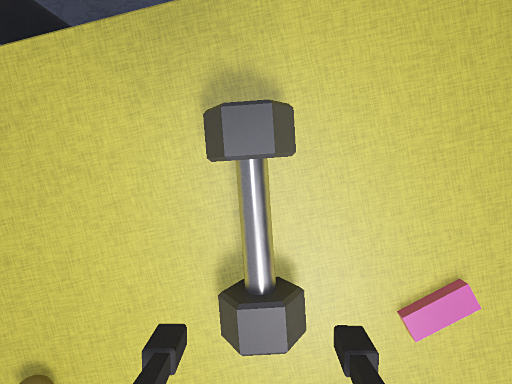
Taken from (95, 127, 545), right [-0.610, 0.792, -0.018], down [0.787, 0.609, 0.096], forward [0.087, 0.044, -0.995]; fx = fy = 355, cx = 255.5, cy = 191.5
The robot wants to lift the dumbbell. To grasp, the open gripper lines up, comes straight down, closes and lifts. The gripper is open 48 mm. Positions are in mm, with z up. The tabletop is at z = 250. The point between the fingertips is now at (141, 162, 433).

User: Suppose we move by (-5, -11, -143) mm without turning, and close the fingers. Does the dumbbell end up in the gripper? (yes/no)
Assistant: no
